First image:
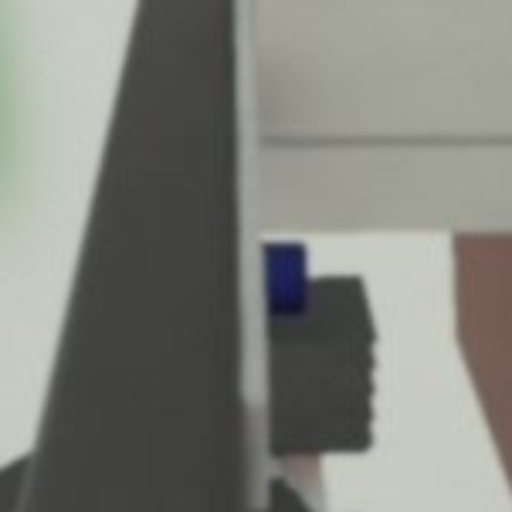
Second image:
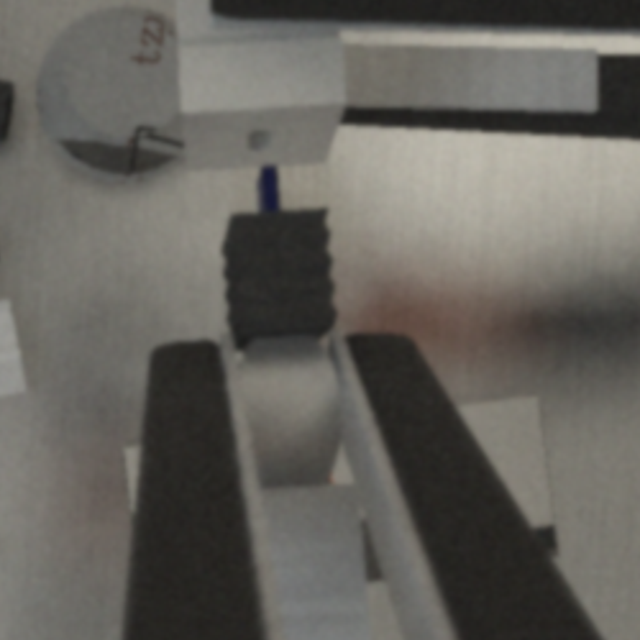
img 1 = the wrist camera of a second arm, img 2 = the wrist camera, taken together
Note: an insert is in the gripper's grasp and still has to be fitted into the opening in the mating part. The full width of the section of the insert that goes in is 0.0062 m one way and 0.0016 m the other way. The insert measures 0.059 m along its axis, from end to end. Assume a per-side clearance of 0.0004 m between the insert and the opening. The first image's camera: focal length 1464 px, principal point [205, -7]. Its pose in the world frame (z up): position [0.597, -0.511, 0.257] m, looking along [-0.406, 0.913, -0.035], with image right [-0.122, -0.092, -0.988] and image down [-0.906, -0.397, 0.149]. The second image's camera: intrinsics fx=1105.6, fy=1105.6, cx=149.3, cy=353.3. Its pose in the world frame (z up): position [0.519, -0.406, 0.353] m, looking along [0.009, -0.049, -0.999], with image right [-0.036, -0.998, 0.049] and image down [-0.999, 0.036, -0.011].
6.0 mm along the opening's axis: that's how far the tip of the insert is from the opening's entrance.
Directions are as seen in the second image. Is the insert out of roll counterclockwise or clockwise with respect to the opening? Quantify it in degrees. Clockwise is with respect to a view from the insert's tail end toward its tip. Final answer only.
3° clockwise

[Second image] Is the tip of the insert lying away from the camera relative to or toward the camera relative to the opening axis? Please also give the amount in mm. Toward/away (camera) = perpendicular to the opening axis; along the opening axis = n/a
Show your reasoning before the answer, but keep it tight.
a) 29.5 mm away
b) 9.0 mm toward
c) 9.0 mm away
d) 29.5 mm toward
The second image: tip at [266, 174], opening at [259, 140]
The first image: tip at [265, 246], opening at [393, 173]
Let g be the gap along the axis, d the offset away from the second image's camera, and s the offset to the right in the second image
s ≈ 0.6 mm
In the second image it looks 3.1 mm out along the axis: 0.96 g + 0.29 d = 3.1
In the first image it looks -9.0 mm across the axis (right is positive): 1.0 d + 0.07 s = -9.0
Solving: g = 6.0 mm, d = -9.0 mm
Final answer: b
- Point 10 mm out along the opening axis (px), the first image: [388, 291]
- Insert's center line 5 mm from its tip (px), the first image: [265, 304]
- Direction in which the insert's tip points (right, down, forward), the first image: [-0.02, -0.92, -0.38]
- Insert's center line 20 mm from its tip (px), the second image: [282, 387]
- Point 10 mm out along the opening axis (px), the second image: [264, 237]
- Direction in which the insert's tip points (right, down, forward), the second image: [-0.06, -0.99, 0.12]
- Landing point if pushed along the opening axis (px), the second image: [263, 111]
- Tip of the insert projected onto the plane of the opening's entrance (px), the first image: [265, 174]
